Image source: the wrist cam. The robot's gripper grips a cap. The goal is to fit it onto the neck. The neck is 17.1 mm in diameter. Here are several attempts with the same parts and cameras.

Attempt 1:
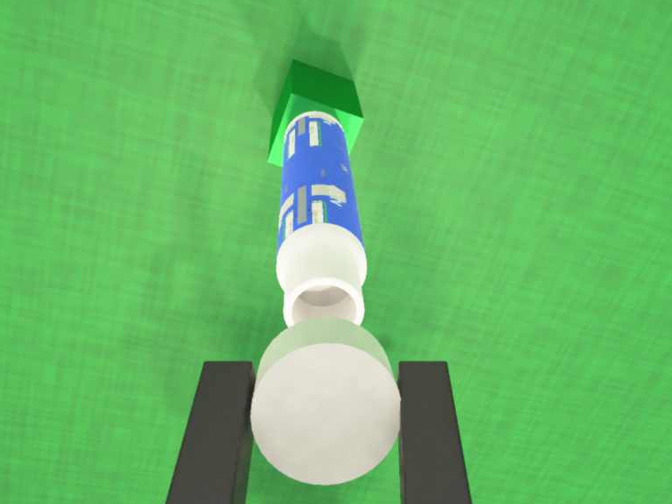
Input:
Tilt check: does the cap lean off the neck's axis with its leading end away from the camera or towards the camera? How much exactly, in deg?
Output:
away, 18°

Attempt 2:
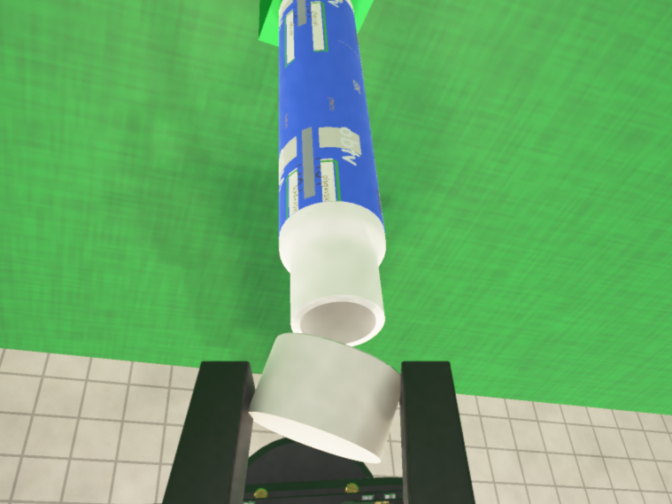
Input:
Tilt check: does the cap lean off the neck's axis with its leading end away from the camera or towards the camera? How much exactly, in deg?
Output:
towards, 16°
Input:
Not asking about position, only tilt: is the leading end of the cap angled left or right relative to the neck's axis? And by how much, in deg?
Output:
right, 23°

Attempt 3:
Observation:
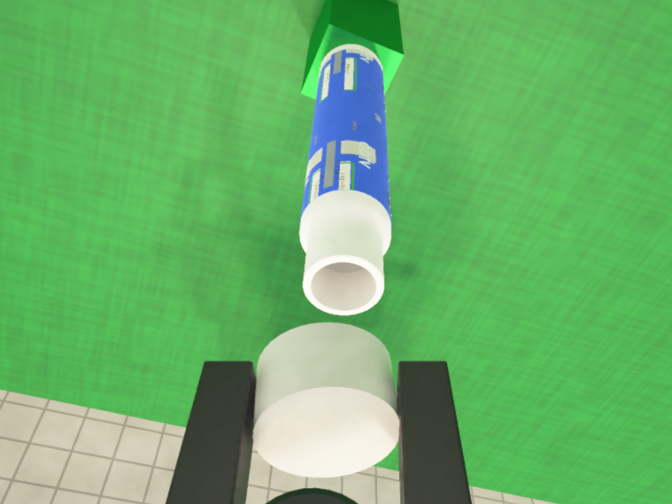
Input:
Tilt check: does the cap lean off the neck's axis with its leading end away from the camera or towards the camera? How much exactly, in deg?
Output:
away, 1°
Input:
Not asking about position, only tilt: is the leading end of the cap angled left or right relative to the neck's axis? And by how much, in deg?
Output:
left, 5°

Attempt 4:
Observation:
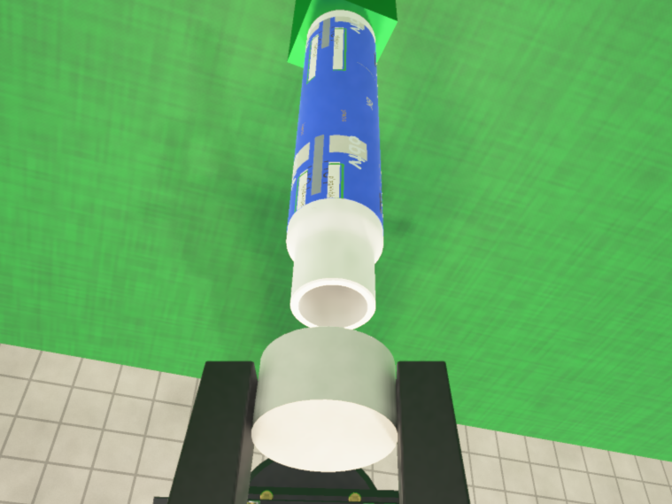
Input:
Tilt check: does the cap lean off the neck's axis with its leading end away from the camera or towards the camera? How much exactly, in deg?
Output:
0°
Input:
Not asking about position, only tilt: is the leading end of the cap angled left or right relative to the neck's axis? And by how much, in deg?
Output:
right, 1°

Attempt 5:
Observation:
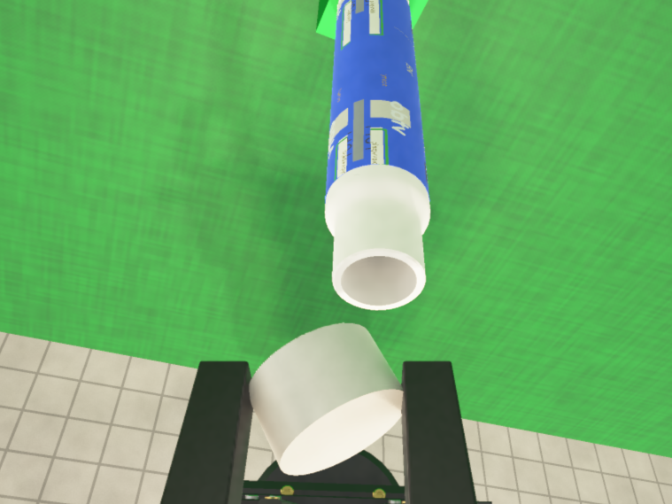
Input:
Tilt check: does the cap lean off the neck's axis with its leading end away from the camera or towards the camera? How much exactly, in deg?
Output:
towards, 6°
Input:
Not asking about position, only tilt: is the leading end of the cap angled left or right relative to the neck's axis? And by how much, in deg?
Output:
left, 28°

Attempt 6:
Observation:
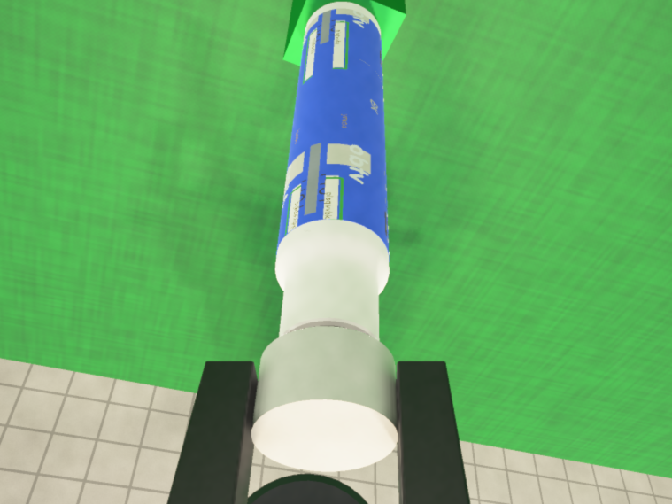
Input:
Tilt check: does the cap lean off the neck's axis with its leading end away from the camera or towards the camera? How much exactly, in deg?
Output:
0°
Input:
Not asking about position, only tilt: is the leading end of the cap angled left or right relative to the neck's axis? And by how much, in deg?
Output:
0°

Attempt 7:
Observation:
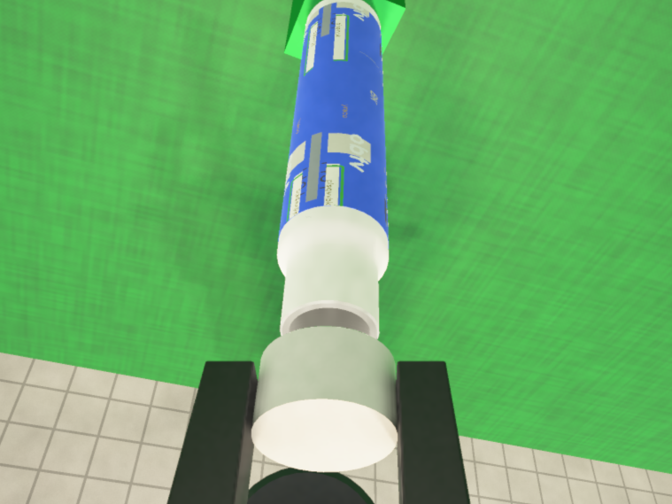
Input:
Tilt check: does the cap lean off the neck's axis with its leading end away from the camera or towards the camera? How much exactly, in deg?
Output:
0°
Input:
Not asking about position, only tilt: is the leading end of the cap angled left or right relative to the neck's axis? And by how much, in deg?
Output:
0°

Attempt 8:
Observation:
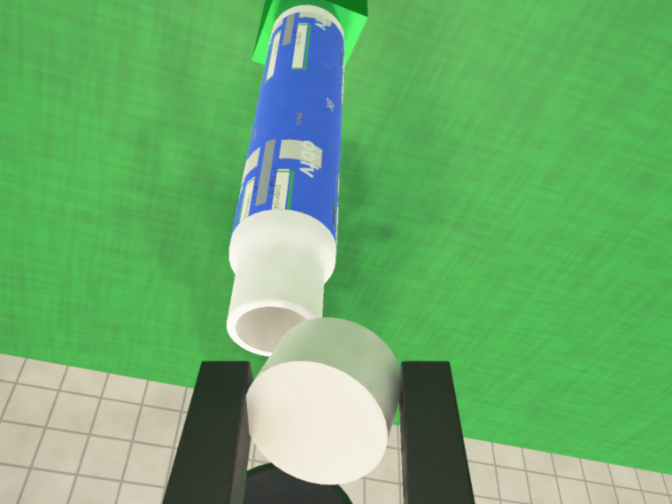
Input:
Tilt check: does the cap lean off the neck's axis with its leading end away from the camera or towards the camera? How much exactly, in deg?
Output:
away, 21°
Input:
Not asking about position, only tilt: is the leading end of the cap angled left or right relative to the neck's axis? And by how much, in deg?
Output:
right, 15°
